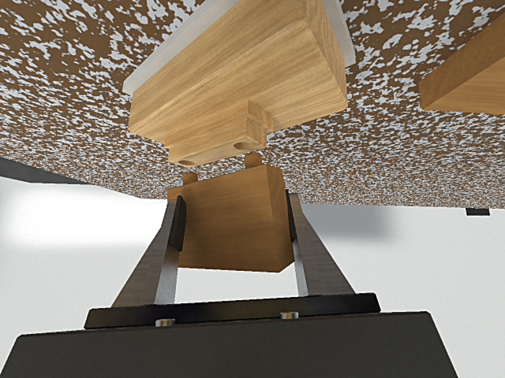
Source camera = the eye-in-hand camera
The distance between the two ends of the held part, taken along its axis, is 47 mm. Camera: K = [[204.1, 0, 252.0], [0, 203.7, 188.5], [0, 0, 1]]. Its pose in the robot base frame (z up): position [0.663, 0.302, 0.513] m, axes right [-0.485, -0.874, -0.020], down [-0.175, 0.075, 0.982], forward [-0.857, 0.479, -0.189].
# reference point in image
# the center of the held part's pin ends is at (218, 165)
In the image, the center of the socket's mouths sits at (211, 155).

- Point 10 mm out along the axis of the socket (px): (210, 176)
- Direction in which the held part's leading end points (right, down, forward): [-0.12, -0.99, 0.12]
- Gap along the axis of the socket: 4 mm
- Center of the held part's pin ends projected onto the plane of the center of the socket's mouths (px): (218, 157)
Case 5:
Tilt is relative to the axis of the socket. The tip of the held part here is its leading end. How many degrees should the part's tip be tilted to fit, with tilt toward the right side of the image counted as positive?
8°
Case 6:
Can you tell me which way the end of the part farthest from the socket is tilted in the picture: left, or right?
Right
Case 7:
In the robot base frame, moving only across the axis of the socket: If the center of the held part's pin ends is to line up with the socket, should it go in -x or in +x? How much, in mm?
+x, 4 mm
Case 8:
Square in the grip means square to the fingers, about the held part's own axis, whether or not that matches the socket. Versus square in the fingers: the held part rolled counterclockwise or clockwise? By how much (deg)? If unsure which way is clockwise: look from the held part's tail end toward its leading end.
Counterclockwise, 32°
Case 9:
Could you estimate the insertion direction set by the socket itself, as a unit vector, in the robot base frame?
[0.00, 0.00, -1.00]
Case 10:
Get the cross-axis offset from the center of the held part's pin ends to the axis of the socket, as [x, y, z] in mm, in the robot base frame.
[3.8, 0.9, 0.0]
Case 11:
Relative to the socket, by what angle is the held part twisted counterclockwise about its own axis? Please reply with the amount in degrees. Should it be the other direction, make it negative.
-5
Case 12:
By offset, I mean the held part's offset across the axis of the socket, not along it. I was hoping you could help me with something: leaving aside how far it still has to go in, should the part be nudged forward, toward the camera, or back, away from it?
forward
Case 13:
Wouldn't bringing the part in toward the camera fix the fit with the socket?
Yes
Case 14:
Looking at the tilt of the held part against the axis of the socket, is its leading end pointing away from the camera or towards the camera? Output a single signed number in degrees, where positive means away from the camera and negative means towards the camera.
-2
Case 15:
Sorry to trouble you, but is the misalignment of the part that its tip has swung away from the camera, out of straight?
No
